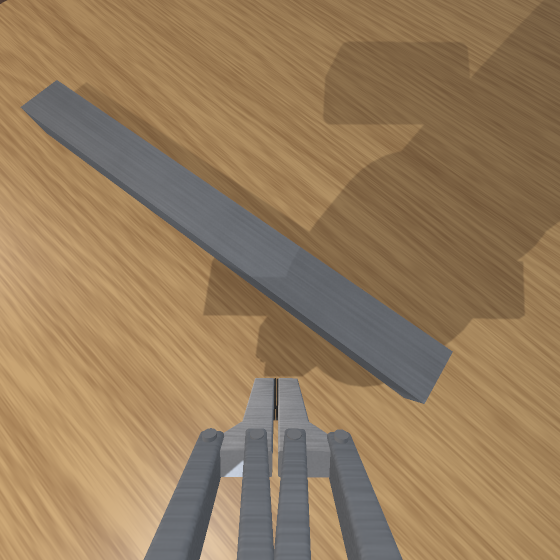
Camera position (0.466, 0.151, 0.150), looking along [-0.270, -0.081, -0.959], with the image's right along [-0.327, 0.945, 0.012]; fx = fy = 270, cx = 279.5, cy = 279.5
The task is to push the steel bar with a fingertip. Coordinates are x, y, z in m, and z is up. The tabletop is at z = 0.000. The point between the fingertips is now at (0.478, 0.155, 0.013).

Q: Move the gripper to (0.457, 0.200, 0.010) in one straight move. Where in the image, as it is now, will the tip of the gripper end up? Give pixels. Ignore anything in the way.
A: (376, 376)

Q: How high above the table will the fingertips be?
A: 0.010 m

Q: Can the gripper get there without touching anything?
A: No
